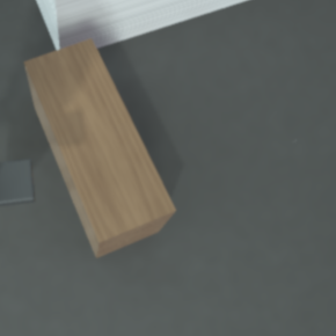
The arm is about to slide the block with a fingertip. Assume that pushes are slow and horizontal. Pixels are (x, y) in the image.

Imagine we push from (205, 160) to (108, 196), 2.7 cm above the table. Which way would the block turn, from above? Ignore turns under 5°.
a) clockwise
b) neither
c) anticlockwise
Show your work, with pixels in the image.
In the image, it goes mostly left.
The center of mass is at (93, 150).
The push's line passes below the center of mass.
Pushing left, below the center of mass, turns it clockwise.
Answer: a
